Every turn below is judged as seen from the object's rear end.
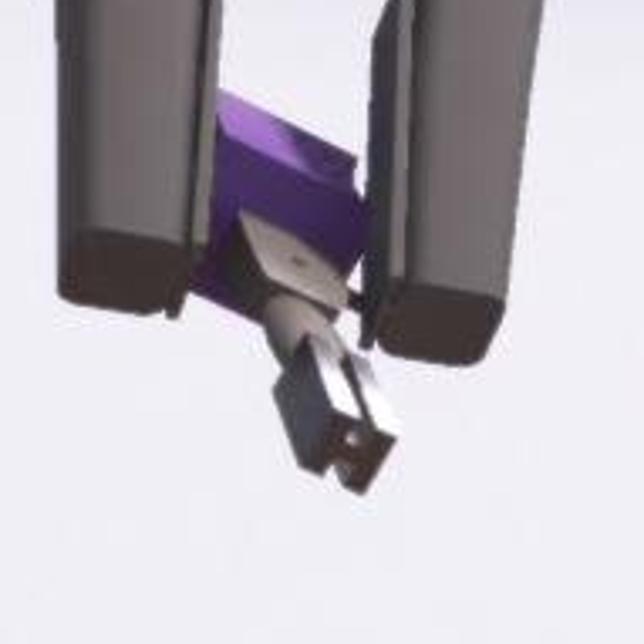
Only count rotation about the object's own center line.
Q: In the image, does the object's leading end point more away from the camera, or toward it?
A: Toward

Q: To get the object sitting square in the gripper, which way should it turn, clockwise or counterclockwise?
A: Clockwise

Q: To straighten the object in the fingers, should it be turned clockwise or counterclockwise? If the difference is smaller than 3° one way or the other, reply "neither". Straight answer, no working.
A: Clockwise
